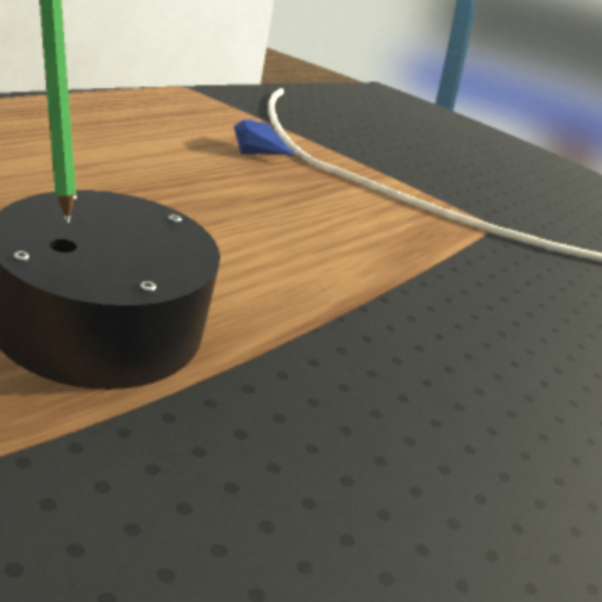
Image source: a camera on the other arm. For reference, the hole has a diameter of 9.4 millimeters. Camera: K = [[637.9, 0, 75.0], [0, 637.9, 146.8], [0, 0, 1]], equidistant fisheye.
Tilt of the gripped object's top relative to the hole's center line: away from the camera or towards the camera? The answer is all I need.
away

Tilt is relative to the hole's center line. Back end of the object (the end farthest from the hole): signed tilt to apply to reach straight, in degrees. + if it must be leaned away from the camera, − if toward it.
-4°

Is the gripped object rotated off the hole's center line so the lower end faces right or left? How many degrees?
9 deg right
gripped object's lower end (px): (67, 222)
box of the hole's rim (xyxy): [49, 238, 77, 252]
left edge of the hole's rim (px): (49, 244)
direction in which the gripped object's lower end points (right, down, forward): [0.07, 0.96, 0.28]
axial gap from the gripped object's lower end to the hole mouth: 9 mm
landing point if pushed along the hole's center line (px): (65, 247)
